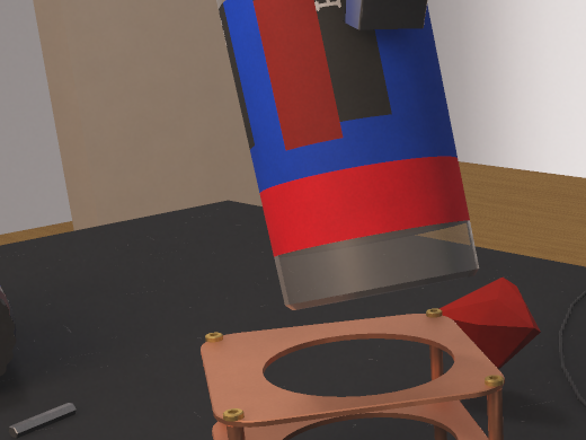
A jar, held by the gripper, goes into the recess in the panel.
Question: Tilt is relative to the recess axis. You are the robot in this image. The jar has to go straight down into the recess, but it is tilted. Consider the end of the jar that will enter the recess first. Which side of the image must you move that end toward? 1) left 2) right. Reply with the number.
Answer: 1
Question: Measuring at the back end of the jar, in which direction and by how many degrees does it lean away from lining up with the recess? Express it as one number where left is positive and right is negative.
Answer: +8°
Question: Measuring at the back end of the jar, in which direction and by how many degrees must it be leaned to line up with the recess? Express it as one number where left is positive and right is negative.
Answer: -8°
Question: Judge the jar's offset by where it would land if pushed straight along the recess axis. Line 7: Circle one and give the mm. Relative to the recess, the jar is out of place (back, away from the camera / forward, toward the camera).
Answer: Forward, toward the camera, 11.0 mm
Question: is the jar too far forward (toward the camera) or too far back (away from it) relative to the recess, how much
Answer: too far forward, 11.0 mm
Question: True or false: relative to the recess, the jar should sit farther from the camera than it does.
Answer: True
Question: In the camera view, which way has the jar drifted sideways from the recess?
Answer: To the right
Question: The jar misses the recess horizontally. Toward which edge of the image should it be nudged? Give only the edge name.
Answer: left
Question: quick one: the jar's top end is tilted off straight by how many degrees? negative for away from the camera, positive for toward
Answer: -15°
